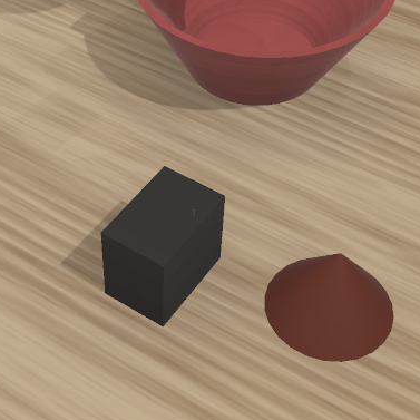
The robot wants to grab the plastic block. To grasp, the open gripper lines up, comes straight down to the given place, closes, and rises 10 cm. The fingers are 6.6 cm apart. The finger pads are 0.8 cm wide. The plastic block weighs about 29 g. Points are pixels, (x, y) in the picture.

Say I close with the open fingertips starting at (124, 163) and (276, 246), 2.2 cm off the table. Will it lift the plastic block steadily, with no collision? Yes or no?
Yes
